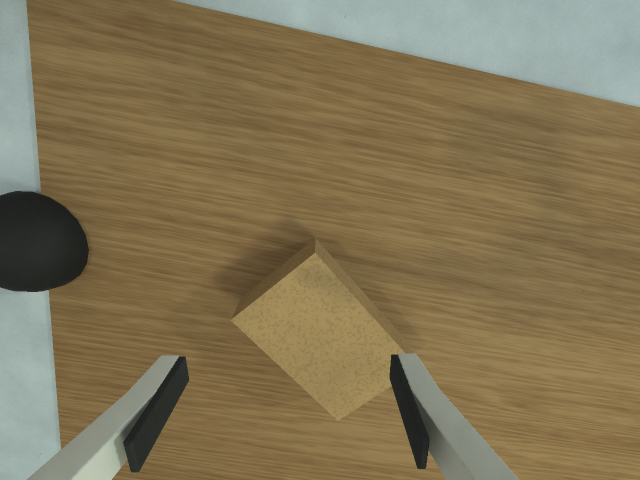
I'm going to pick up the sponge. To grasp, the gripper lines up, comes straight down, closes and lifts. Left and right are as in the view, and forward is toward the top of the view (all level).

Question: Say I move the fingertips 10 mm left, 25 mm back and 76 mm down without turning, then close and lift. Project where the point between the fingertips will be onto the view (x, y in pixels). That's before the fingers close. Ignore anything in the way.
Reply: (285, 313)

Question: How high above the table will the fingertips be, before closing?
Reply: 39 mm

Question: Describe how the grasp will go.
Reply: The fingers miss it, and close on air.

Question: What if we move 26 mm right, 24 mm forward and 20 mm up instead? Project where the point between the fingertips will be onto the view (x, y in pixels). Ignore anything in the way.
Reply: (384, 341)

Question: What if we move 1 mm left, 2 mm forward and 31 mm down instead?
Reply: (293, 312)

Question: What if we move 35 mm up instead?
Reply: (275, 475)

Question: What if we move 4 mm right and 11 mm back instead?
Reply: (301, 392)

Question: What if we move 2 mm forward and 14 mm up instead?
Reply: (284, 395)

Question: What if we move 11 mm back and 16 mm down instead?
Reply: (293, 362)

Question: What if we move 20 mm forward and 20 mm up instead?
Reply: (279, 356)
